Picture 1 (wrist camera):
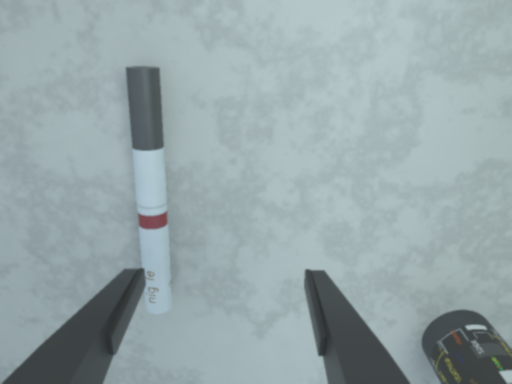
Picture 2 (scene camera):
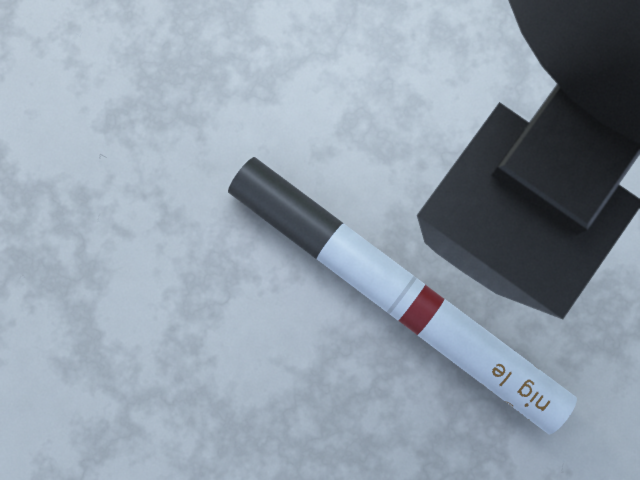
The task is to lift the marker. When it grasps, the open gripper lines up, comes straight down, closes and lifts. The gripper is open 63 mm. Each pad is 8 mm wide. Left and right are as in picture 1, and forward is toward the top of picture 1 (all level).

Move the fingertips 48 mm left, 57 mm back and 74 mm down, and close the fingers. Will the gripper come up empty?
No

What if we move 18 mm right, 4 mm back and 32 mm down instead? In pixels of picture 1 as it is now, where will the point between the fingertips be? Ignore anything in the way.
[267, 245]

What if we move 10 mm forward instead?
[224, 254]

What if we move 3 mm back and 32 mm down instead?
[229, 244]
